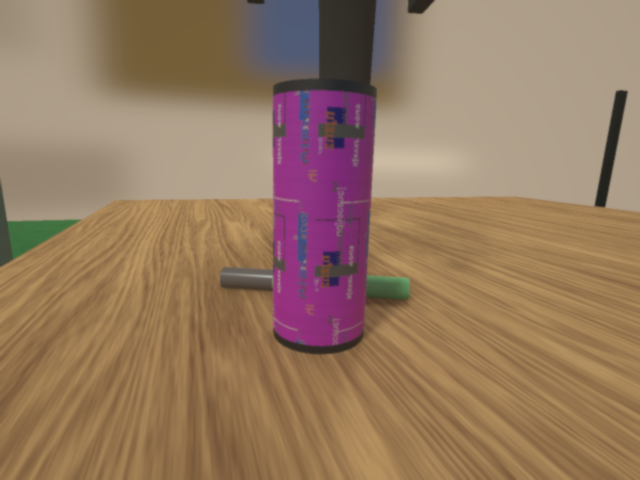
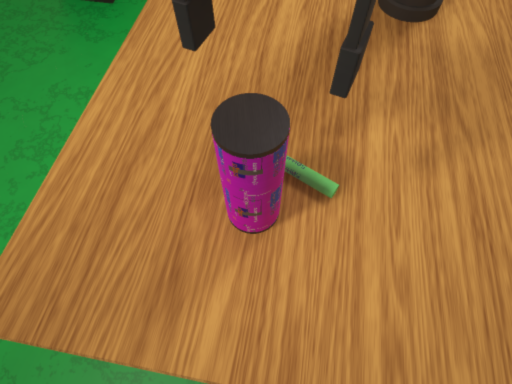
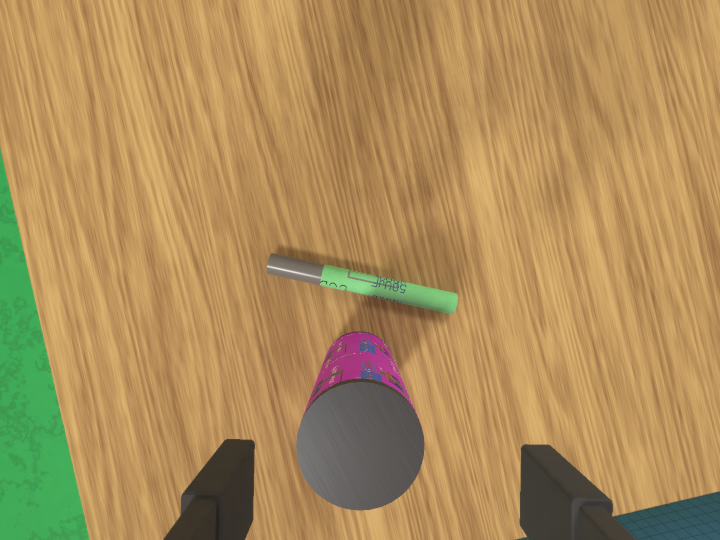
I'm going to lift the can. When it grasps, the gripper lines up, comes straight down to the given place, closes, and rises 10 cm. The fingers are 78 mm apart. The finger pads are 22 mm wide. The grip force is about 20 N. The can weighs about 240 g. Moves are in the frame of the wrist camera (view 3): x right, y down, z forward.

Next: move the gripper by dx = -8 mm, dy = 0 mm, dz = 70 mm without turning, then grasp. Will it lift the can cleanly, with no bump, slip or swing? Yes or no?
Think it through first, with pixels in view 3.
Open fingertips: (277, 400) and (440, 403)
Their height above the table: 110 mm
Way in: clear.
The fingers overlap it by 24 mm from their tips.
Width at the pads: 52 mm
Once gripped, the pads press on it head-on.
Weight: about 240 g
Center of mass: (359, 394), 10 mm horizontally from the middle of where it's gripped
The pads can hold that.
Answer: Yes
